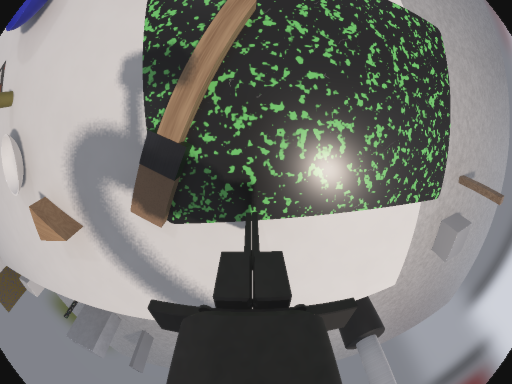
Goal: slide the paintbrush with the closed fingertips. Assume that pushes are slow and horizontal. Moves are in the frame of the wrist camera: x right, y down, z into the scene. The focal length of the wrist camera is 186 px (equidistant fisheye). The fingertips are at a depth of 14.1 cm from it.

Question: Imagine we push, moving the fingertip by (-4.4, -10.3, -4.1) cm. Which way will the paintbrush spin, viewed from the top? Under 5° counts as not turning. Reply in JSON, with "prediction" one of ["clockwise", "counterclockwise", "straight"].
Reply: {"prediction": "counterclockwise"}
